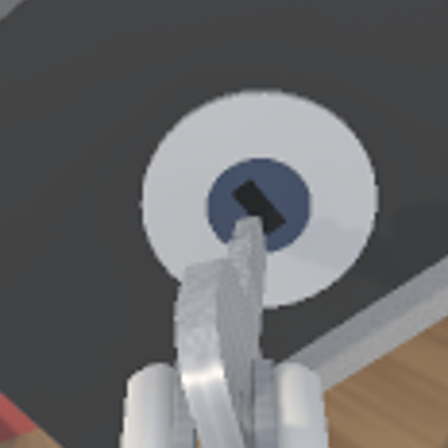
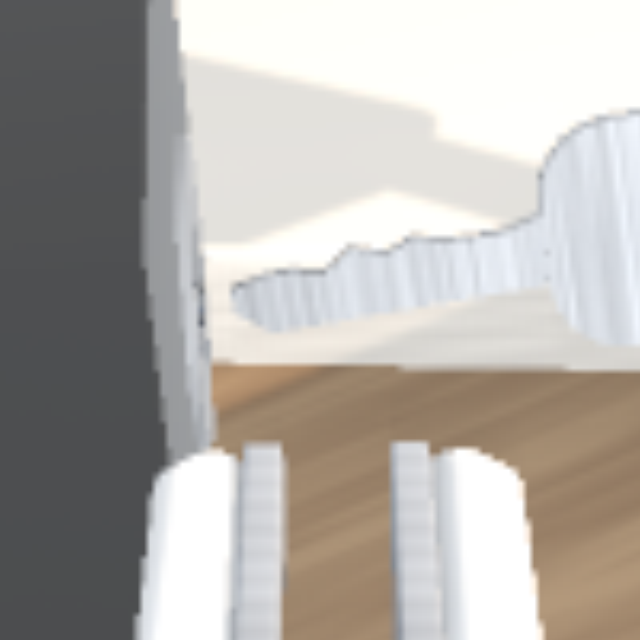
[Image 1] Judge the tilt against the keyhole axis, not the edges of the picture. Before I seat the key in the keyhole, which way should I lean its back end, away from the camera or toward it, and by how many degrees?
Away from the camera, by 6.1 degrees.

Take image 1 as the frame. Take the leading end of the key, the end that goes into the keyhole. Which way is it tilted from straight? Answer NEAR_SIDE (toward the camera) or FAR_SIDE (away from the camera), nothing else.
FAR_SIDE

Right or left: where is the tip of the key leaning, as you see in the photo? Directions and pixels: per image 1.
right

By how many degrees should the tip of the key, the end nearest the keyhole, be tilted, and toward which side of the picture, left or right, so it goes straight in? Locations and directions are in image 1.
3.9° to the left

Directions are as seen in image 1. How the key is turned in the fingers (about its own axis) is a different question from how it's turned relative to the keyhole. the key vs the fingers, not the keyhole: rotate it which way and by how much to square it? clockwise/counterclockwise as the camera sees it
clockwise, 14.5°

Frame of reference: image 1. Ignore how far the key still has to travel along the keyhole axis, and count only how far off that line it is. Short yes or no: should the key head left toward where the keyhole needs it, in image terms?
No

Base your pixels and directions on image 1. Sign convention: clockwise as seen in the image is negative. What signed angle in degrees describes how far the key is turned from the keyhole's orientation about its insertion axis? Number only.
-23.0

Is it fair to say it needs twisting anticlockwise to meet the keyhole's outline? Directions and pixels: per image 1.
Yes
